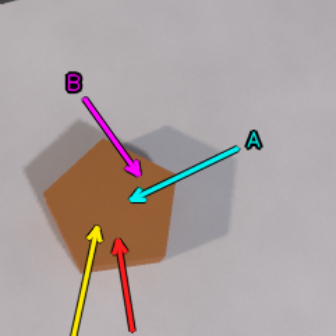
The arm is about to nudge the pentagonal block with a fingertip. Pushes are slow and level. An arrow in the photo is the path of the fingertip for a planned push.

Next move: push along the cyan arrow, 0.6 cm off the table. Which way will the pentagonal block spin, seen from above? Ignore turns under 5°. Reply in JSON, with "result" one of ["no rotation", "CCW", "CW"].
{"result": "no rotation"}

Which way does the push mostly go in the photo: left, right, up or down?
left
